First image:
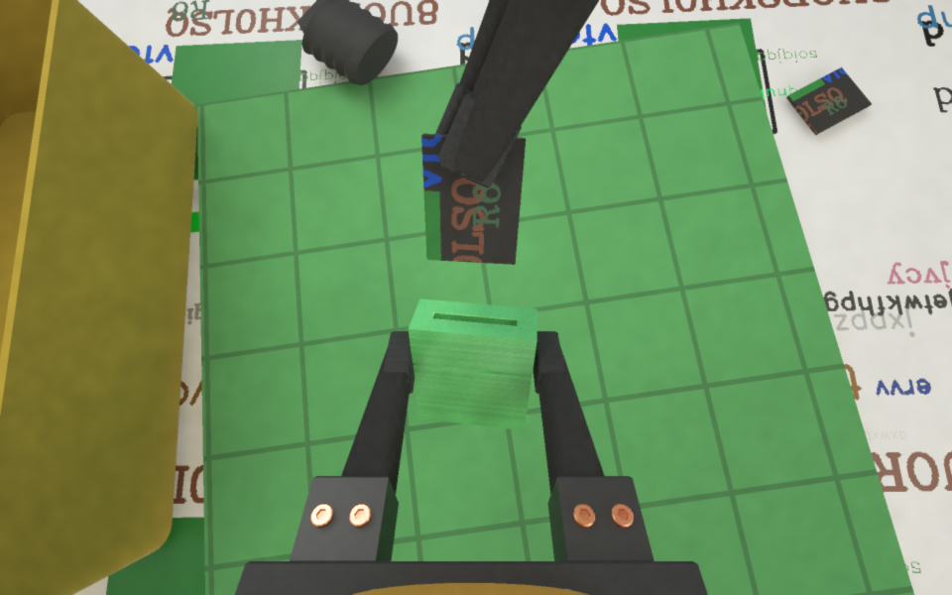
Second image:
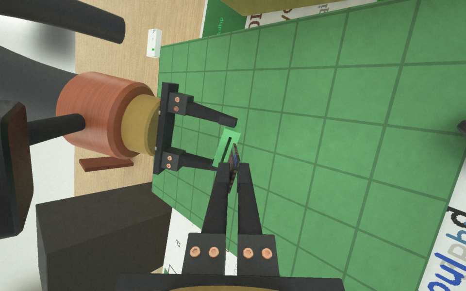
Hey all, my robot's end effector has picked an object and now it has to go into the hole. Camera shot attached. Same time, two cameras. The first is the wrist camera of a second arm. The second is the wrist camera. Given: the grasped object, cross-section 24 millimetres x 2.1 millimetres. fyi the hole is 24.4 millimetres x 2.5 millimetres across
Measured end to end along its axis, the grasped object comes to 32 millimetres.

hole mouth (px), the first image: (474, 318)
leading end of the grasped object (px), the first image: (471, 260)
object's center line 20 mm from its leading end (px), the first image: (472, 187)
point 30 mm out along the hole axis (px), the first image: (476, 225)
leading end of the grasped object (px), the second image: (230, 157)
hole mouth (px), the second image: (226, 150)
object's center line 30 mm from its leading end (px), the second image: (233, 176)
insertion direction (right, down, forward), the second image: [0.02, -0.31, 0.95]
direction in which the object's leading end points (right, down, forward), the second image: [-0.08, -0.35, 0.94]
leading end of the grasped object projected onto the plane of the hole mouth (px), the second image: (230, 149)
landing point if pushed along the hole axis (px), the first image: (470, 309)
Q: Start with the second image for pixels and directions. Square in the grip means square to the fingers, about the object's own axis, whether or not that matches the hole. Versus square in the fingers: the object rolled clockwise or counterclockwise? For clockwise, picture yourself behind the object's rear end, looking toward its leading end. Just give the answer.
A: clockwise
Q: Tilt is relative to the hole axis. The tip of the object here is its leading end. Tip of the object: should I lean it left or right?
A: Right.
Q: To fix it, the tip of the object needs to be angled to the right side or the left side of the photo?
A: It needs to be angled to the right side.
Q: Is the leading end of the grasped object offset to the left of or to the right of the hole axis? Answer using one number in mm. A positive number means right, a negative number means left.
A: 4.1
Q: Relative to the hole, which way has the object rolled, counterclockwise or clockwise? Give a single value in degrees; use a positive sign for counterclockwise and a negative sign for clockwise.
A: 3
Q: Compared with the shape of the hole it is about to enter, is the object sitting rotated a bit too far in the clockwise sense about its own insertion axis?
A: No
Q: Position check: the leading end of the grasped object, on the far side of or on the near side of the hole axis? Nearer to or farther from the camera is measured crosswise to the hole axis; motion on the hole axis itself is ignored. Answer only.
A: near side
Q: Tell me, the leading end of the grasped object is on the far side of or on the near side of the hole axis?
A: near side
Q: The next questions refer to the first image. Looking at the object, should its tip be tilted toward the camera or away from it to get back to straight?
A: away
